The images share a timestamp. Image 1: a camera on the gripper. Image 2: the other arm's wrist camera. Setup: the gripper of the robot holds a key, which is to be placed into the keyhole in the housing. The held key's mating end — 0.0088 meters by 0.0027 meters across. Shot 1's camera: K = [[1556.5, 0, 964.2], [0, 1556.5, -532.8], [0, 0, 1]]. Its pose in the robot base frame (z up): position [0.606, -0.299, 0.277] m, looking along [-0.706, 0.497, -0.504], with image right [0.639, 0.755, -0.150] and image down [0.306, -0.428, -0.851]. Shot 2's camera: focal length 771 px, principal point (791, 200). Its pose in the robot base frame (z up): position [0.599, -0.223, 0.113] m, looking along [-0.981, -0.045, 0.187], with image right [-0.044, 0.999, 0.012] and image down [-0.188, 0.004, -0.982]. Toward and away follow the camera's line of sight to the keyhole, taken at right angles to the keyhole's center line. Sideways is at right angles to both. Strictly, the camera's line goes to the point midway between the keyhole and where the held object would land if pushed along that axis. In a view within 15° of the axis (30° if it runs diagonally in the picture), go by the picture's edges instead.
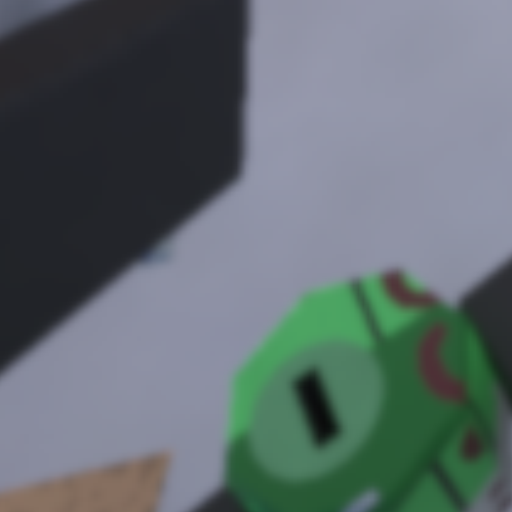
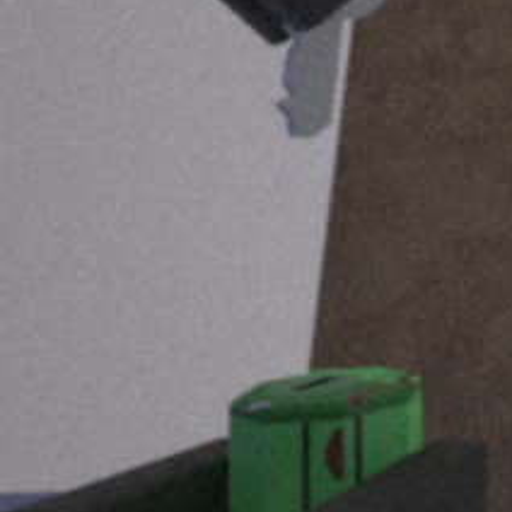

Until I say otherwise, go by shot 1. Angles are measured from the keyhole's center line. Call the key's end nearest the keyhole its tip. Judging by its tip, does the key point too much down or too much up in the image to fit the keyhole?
down
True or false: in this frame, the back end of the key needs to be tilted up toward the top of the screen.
False
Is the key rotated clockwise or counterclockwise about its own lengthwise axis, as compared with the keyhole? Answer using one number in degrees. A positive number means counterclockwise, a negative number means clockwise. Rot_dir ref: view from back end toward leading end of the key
-21.3
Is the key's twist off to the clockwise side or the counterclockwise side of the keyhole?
clockwise
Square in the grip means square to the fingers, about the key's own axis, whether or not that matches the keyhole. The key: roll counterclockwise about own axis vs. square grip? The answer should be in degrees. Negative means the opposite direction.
16.7
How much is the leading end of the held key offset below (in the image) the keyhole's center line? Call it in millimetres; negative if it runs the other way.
1.4
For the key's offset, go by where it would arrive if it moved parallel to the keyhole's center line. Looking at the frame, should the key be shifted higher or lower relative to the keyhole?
Higher
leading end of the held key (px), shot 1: (159, 251)
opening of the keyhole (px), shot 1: (316, 407)
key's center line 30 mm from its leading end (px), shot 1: (47, 56)
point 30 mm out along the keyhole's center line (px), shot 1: (234, 295)
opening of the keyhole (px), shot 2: (314, 383)
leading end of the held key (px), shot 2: (299, 136)
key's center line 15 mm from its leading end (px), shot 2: (309, 52)
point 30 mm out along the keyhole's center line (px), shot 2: (313, 212)
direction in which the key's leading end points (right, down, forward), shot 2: [-0.06, 0.99, -0.08]
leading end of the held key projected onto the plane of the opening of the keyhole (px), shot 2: (301, 382)
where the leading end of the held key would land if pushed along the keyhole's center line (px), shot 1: (290, 421)
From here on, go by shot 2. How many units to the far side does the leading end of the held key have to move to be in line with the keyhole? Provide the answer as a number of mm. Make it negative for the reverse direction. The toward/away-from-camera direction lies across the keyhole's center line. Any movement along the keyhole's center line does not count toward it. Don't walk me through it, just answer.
-2.2
